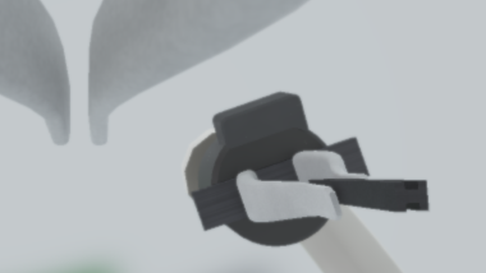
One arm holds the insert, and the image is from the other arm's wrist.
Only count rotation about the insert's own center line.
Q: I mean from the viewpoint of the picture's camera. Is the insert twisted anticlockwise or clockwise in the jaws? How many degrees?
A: clockwise, 16 deg

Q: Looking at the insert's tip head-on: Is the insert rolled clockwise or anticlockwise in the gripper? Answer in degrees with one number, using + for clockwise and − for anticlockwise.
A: +16

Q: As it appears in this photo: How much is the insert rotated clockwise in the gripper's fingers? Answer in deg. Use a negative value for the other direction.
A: +16
